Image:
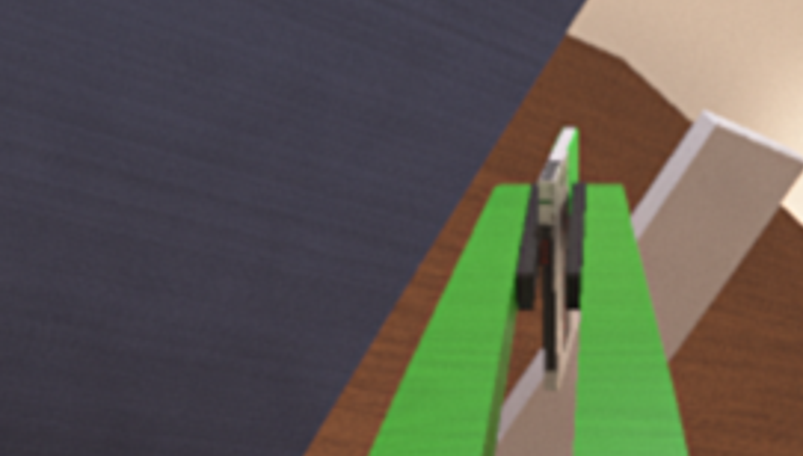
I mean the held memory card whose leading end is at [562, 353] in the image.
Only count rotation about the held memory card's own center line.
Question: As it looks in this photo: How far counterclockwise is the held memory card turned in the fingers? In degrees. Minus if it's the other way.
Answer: -6
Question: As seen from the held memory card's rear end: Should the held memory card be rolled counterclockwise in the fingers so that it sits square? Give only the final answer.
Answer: Yes
